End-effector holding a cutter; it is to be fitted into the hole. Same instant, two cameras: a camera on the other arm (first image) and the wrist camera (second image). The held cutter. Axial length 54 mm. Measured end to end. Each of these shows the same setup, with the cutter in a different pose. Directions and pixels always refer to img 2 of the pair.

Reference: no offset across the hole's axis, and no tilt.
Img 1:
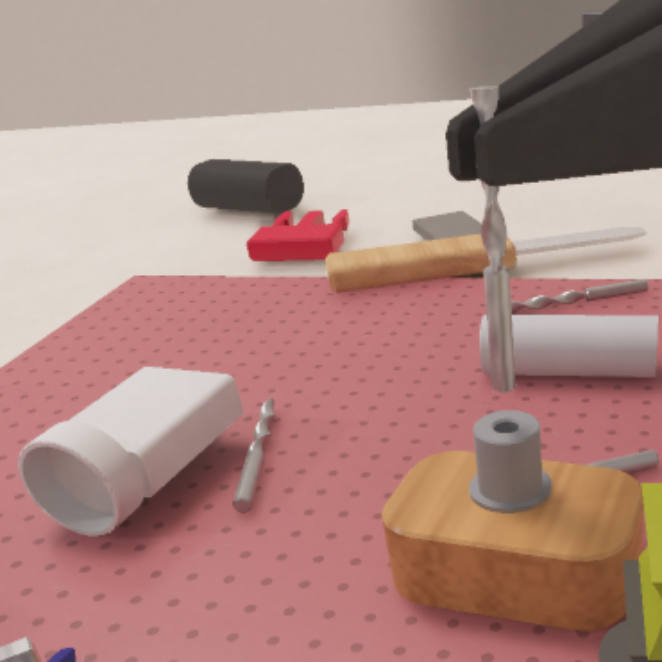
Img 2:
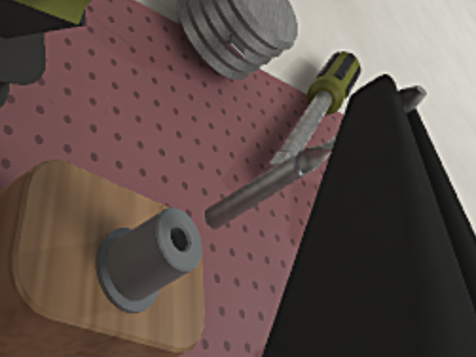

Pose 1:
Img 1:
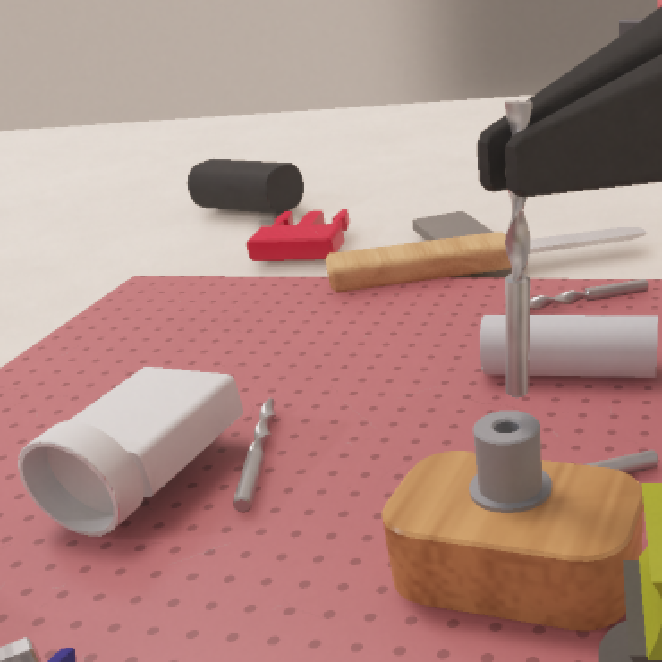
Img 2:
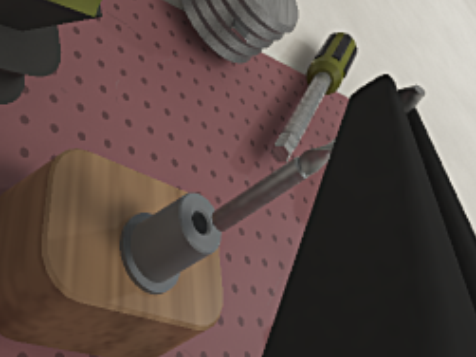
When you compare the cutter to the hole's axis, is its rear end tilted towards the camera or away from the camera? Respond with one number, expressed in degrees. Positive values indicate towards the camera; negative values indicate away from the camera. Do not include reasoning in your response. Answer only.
3
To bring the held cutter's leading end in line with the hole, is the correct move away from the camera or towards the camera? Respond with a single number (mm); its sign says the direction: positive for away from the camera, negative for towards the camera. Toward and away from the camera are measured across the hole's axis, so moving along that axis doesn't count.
3
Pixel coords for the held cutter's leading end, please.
[218, 221]

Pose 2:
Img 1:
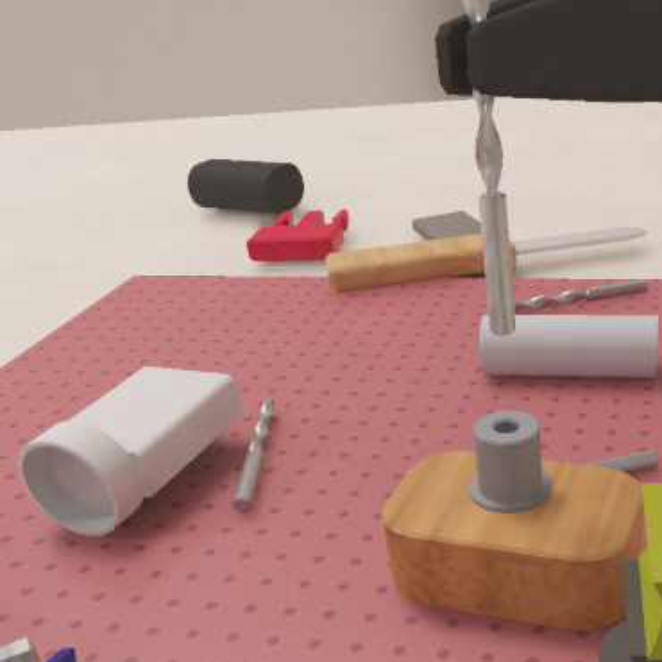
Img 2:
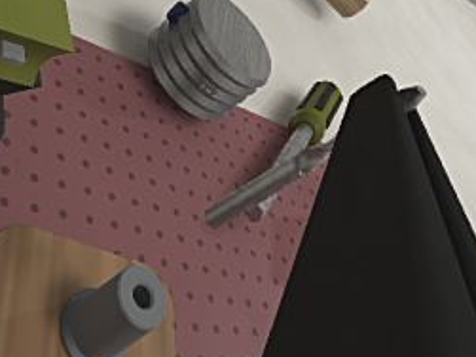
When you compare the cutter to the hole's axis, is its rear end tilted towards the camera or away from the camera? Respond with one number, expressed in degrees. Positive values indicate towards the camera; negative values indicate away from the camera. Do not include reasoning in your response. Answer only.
0
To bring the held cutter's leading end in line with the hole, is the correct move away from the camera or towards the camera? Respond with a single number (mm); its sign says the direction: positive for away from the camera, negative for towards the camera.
-1
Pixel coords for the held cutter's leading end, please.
[210, 219]

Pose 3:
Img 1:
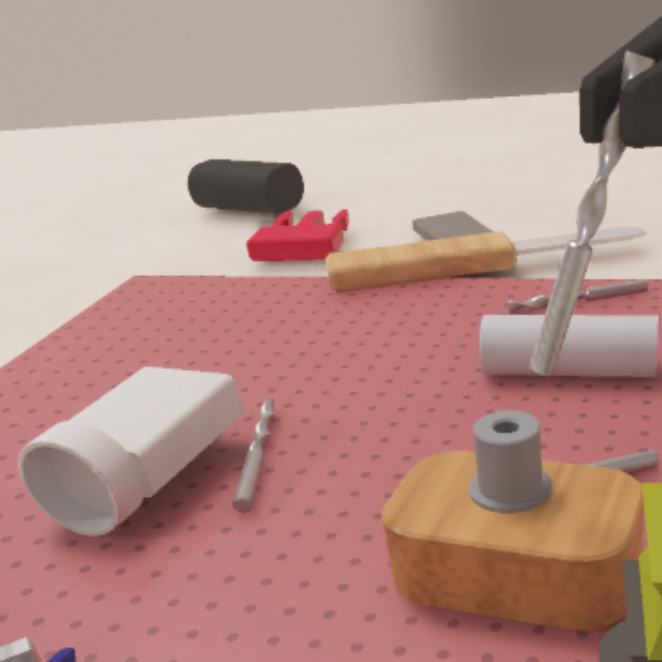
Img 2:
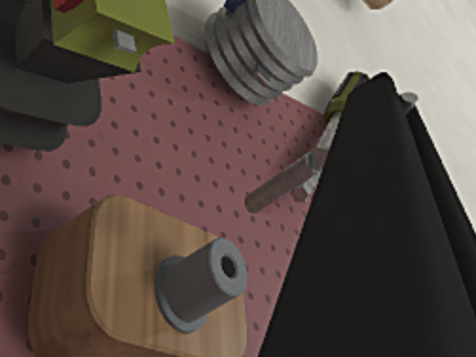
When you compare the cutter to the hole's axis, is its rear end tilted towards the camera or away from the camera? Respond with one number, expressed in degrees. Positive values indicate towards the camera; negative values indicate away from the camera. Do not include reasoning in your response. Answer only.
19
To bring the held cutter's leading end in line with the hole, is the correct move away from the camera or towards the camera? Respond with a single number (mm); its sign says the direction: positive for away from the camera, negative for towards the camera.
5
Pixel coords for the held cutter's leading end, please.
[251, 204]
